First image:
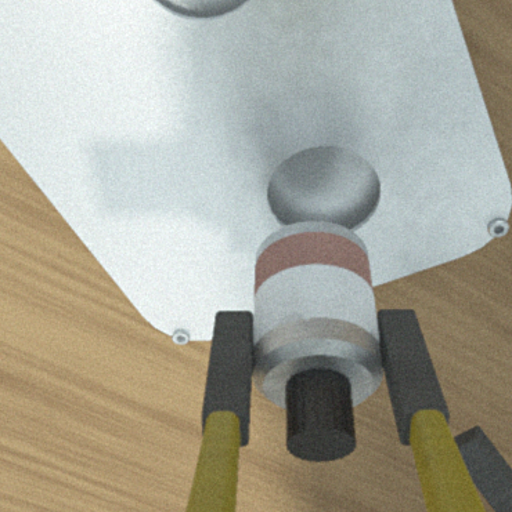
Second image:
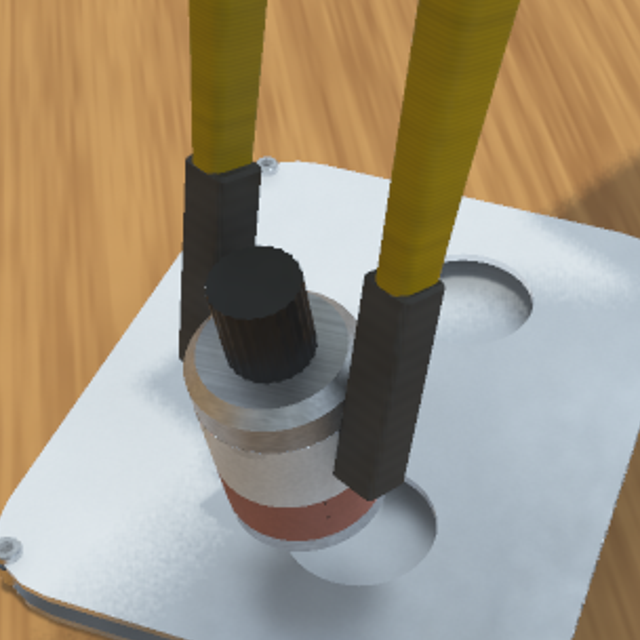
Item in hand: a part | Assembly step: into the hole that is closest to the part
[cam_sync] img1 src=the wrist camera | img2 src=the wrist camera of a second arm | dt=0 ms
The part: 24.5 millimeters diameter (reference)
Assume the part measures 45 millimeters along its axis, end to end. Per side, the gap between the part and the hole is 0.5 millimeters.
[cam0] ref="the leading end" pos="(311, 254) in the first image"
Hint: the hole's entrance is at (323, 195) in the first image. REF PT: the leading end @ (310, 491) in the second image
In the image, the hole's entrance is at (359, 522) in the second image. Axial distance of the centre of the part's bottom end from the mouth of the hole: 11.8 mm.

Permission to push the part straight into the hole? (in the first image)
Not yet. Tilt the part's tail end 8° to the near side, pivoting on its leading end. Shift the part 3.9 mm right and 7.2 mm to the near side. Then guide it straight in.
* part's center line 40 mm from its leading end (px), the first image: (319, 418)
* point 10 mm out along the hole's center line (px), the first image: (326, 221)
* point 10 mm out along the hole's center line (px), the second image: (359, 482)
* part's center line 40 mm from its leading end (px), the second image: (261, 311)
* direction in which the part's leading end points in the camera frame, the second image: [0.09, 0.48, 0.87]
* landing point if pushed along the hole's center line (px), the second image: (313, 538)
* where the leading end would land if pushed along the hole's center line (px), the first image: (309, 222)
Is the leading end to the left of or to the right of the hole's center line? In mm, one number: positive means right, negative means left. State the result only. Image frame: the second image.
-7.7
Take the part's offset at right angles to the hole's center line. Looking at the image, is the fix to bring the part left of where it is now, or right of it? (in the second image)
The fix is to bring it right.
